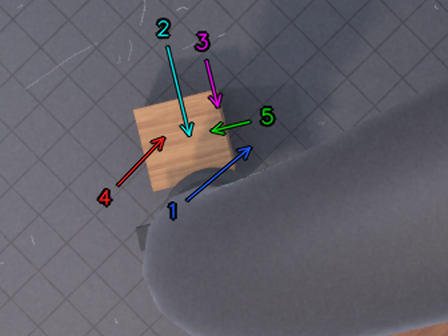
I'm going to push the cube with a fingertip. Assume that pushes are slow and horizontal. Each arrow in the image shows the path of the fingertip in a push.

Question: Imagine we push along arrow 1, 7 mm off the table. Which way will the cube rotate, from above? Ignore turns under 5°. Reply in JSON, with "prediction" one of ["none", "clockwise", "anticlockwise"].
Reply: {"prediction": "anticlockwise"}
